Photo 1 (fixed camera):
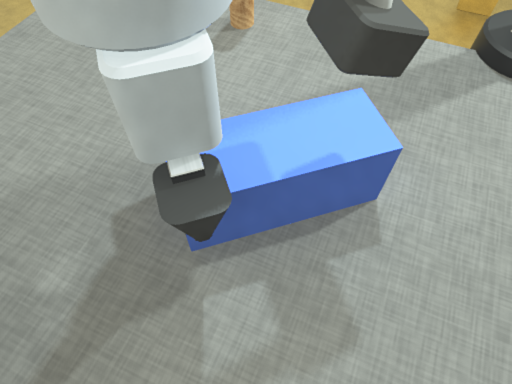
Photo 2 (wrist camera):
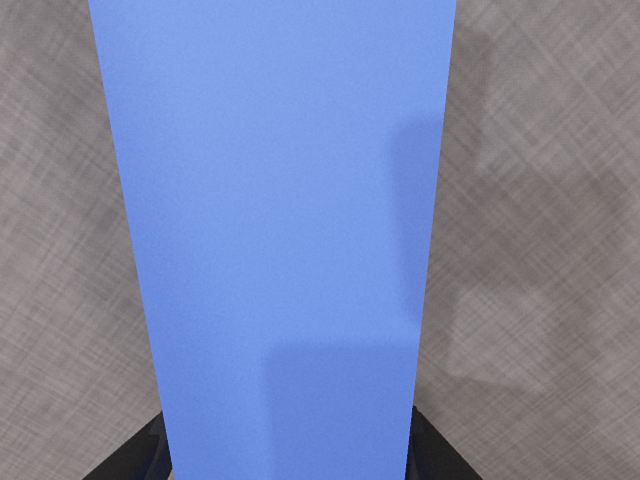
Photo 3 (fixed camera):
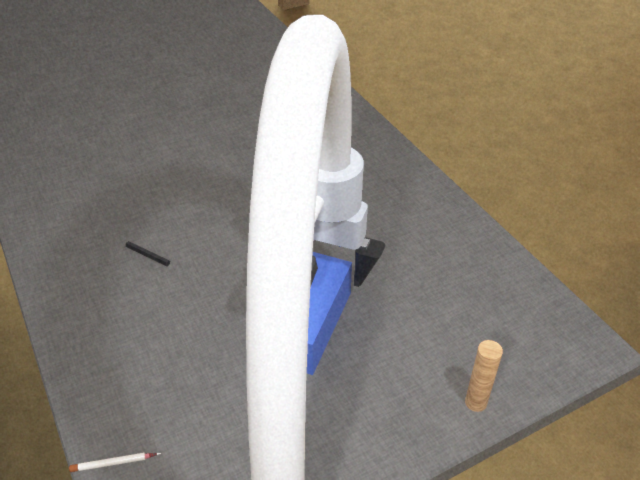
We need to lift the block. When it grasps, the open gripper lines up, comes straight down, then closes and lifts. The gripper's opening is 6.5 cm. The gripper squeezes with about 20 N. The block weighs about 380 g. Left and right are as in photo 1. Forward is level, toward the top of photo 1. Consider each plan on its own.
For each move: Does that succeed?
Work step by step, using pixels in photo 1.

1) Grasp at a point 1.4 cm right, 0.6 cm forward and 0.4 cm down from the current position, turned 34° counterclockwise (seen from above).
Open fingertips: (177, 157) and (252, 207)
Their height above the table: 2.8 cm
Way in: a finger hits the block at (258, 176).
Answer: No.

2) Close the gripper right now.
Open fingertips: (178, 147) and (201, 228)
Their height above the table: 3.2 cm
Way in: clear.
The fingers overlap it by 2.5 cm from their tips.
Width at the pads: 5.4 cm
Once gripped, the pads press on it head-on.
Weight: about 380 g
Center of mass: (277, 169), 5.8 cm horizontally from the middle of where it's gripped
The pads can hold that.
Answer: Yes.

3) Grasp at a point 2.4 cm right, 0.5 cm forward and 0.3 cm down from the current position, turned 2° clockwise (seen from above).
Open fingertips: (216, 144) and (240, 223)
Their height above the table: 2.9 cm
Way in: clear.
The fingers overlap it by 2.8 cm from their tips.
Width at the pads: 5.4 cm
Once gripped, the pads press on it head-on.
Weight: about 380 g
Center of mass: (277, 169), 3.4 cm horizontally from the middle of where it's gripped
The pads can hold that.
Answer: Yes.
